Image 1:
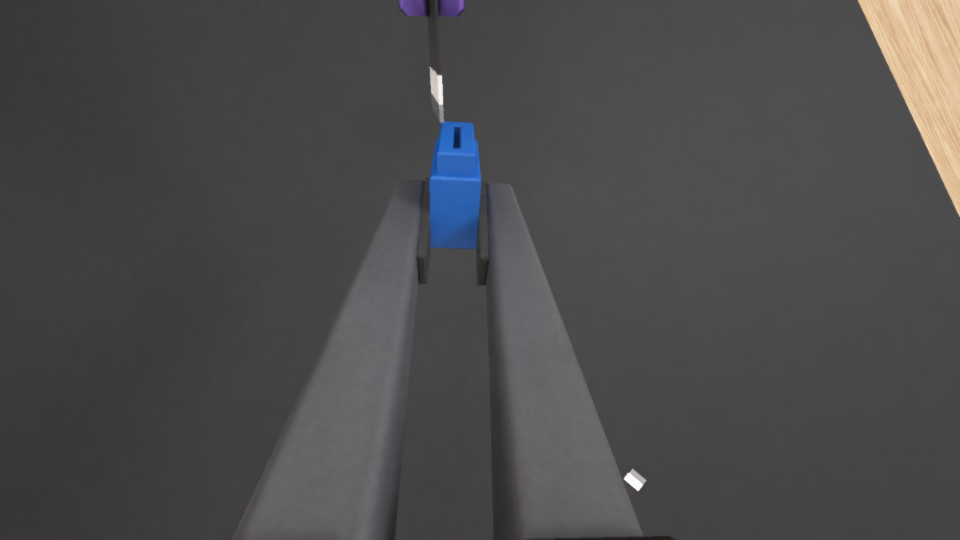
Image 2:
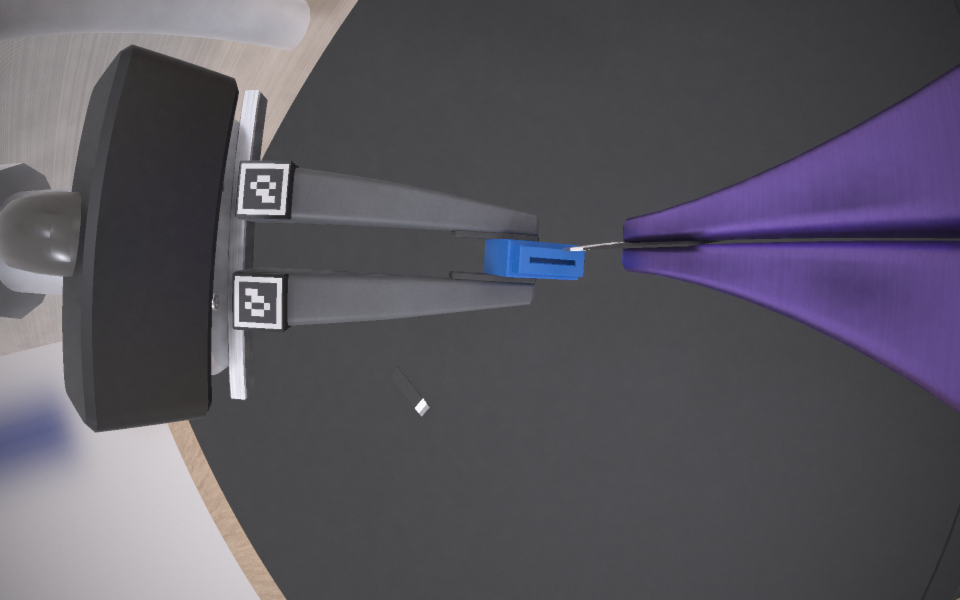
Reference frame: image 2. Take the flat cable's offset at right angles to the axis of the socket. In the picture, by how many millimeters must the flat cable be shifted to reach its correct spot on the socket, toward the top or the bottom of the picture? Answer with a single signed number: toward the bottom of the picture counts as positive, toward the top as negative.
+4.9 mm

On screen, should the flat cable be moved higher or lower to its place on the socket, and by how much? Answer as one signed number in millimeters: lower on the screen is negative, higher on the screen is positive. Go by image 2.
-4.9 mm

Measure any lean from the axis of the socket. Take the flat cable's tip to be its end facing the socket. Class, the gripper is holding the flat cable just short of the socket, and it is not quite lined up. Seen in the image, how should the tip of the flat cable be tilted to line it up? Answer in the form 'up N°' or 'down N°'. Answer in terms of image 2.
up 3°

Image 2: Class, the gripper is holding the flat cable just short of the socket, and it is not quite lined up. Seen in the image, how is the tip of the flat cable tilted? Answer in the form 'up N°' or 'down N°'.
down 3°

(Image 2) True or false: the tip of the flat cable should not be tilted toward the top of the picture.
False

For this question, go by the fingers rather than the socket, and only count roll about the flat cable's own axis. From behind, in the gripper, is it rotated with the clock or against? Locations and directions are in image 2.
against

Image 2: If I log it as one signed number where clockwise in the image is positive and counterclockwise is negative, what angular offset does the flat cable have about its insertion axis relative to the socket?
-10°

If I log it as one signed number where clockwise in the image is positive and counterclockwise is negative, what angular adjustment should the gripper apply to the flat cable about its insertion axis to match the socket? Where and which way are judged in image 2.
10°

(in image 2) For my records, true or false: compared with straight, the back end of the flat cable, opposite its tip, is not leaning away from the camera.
False

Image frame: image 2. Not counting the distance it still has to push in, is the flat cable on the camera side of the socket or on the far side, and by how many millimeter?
On the far side, 9.1 mm.

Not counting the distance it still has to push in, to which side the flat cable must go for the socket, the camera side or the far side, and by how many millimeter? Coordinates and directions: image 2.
To the camera side, 9.1 mm.

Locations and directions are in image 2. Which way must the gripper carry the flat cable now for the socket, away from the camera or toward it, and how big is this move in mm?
Toward the camera, 9.1 mm.
